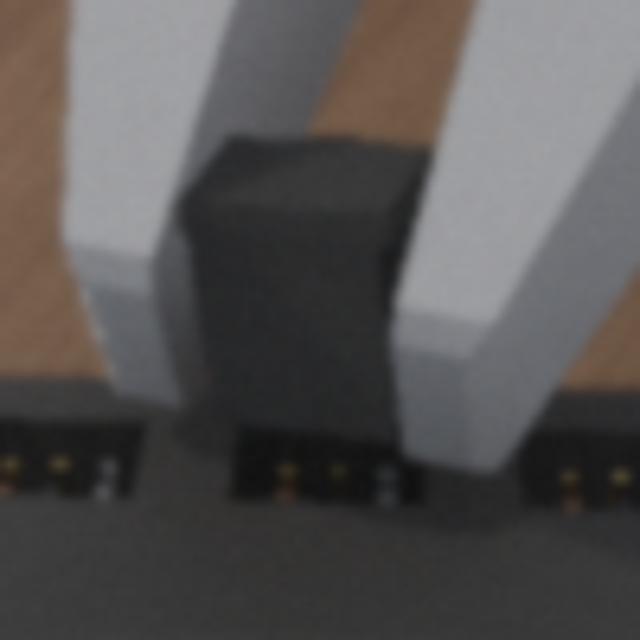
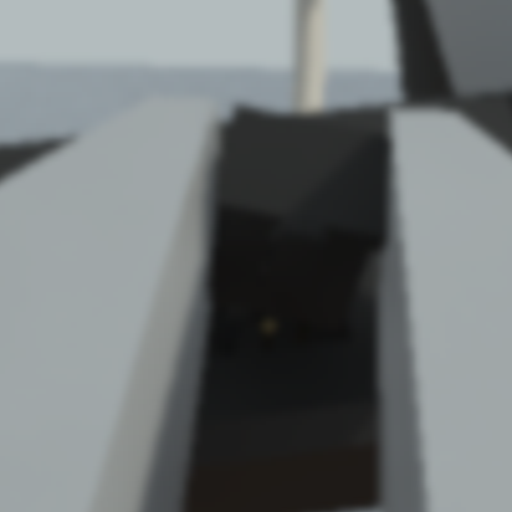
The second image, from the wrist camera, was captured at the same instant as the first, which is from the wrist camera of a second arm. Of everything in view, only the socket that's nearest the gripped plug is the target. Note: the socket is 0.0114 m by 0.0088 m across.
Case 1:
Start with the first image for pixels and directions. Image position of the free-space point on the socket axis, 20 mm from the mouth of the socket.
[328, 152]
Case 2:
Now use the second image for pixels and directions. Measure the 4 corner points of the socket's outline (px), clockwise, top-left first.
[195, 259], [329, 243], [352, 339], [212, 357]
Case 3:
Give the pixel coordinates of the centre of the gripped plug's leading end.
[276, 270]
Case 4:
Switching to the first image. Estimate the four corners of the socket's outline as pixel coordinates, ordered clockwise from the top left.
[238, 422], [424, 426], [425, 506], [226, 501]
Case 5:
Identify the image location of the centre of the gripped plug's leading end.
[328, 397]
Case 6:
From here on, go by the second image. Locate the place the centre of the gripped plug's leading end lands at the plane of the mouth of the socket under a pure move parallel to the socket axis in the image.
[272, 299]
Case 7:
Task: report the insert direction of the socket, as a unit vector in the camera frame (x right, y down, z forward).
[-0.04, 0.68, 0.73]
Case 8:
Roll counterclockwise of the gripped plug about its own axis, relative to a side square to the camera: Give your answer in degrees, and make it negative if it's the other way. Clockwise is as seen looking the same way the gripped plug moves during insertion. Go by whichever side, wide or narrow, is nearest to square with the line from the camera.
9
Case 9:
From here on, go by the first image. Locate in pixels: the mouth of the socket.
[328, 463]
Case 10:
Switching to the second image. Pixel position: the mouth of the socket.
[272, 299]
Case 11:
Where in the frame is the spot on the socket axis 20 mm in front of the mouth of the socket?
[292, 161]
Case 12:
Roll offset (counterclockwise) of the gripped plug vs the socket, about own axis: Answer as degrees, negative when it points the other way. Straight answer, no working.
-18
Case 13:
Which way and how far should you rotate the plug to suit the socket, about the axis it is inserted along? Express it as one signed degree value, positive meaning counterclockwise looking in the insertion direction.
+18°
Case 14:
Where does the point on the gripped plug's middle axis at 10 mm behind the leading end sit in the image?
[299, 201]
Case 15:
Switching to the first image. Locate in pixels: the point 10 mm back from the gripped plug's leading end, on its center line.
[310, 243]
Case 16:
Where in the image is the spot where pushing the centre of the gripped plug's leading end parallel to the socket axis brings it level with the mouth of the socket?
[328, 463]
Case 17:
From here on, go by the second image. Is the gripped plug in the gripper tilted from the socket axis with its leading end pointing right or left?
left
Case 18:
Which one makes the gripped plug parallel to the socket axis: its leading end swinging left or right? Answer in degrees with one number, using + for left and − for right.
-6
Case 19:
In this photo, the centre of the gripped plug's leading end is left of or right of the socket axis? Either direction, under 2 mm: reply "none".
none
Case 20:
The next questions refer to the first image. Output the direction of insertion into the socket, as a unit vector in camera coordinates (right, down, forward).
[0.02, 0.90, 0.44]
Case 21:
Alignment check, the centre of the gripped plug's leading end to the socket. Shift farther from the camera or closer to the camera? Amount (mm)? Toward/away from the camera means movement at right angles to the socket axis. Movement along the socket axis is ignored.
0.0 mm
